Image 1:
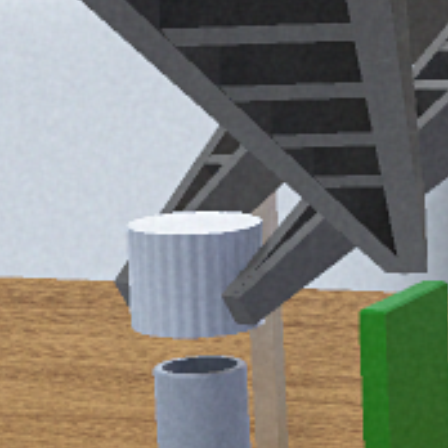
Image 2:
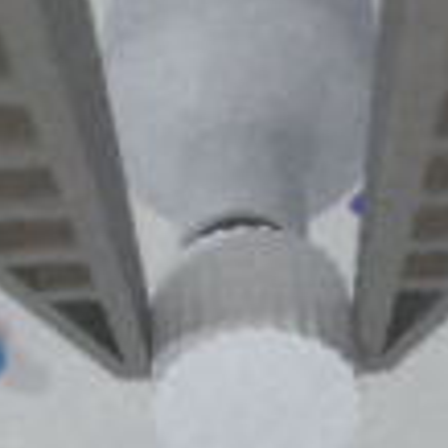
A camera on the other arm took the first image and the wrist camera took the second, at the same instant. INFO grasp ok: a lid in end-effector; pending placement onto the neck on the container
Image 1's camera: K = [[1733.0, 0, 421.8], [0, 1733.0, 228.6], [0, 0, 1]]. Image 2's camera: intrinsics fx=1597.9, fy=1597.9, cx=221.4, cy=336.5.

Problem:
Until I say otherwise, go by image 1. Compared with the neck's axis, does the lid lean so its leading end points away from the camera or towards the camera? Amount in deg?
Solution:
away, 2°

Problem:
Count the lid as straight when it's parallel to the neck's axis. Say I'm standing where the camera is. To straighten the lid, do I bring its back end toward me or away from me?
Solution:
Away

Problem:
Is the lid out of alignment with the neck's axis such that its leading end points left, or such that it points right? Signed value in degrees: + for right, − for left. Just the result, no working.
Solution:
-1

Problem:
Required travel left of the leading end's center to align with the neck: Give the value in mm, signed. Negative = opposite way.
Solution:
0.1
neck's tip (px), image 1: (200, 365)
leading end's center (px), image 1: (198, 322)
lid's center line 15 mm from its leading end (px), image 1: (194, 226)
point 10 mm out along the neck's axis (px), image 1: (196, 301)
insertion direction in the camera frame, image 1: [0.03, 0.99, 0.14]
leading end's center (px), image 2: (250, 304)
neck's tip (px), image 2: (242, 260)
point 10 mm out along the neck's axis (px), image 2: (243, 320)
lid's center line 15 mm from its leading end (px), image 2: (257, 403)
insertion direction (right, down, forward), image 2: [0.00, -0.65, 0.76]
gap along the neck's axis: 6.9 mm
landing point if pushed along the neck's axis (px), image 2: (249, 263)
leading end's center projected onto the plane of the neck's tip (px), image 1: (201, 366)
